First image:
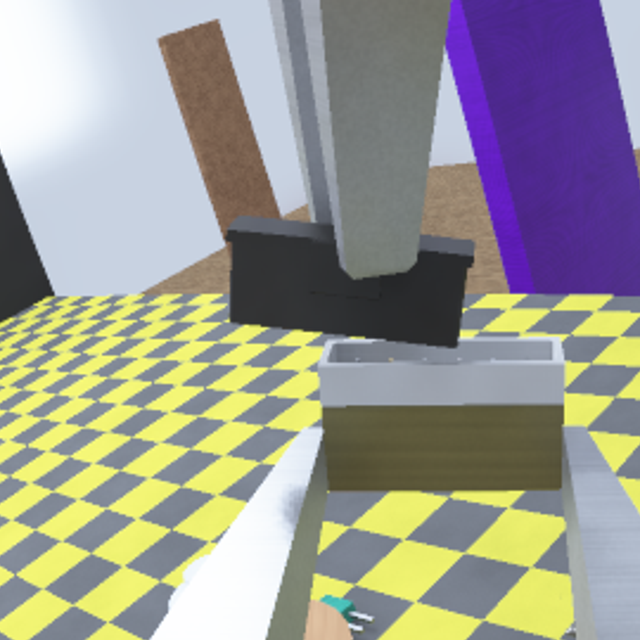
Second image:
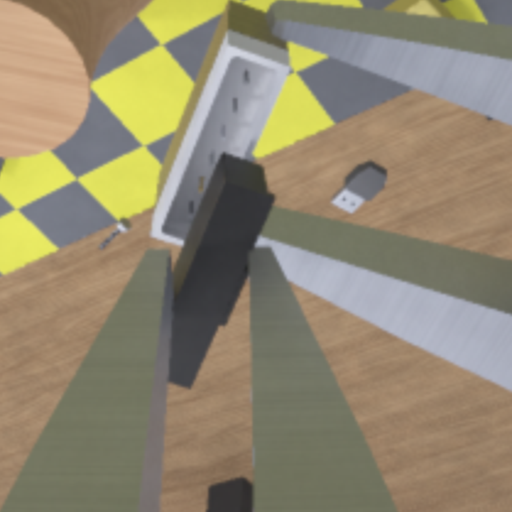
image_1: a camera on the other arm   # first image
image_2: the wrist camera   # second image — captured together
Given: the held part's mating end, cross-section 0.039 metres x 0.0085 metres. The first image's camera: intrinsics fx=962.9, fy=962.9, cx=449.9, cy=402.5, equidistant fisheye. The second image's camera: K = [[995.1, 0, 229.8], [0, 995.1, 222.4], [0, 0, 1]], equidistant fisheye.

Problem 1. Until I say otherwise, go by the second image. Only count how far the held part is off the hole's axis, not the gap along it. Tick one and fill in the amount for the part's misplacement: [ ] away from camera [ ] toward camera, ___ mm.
Away from camera, 17 mm
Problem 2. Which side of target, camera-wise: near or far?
Far.
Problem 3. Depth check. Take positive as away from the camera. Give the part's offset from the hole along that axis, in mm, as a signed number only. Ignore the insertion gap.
+17
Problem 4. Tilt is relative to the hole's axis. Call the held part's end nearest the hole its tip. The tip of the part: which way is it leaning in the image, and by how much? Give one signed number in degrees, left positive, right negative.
2.3°
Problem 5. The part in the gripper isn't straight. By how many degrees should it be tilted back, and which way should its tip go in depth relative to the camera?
7.4°, tip toward the camera
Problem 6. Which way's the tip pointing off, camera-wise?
Away from the camera.
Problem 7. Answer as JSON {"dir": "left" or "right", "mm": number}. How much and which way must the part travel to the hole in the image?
{"dir": "right", "mm": 2}
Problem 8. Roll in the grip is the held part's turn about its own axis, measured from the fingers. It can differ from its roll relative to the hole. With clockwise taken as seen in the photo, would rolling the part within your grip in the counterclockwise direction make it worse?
No
